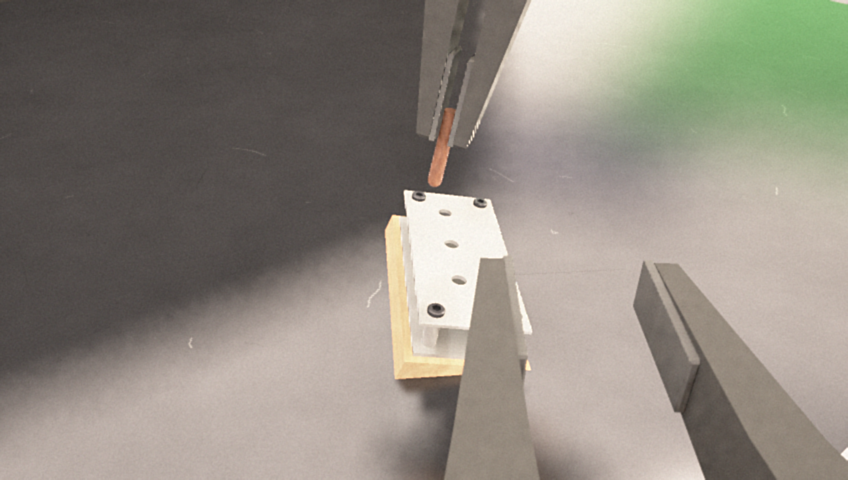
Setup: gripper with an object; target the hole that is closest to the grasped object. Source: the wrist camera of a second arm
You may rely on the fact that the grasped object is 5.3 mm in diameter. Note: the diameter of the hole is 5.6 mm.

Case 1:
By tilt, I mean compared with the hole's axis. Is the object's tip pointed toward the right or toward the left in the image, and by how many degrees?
Toward the left, 2°
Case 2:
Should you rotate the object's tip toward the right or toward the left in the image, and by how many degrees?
Toward the right, 2°
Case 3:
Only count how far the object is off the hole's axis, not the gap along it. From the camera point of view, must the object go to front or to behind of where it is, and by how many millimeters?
To front, 2.7 mm
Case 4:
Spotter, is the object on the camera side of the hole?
No
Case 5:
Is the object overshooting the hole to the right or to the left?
left
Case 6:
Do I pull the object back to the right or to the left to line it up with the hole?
right
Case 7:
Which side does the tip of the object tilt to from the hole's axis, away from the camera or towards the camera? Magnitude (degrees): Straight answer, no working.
1° towards
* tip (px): (433, 185)
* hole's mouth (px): (445, 212)
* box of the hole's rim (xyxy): [438, 209, 452, 216]
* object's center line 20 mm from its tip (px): (444, 140)
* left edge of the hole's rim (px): (438, 211)
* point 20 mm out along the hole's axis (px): (455, 169)
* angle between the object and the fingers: 0°
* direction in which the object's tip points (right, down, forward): [-0.20, 0.82, 0.53]
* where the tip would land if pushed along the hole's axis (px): (429, 205)
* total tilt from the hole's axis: 2°
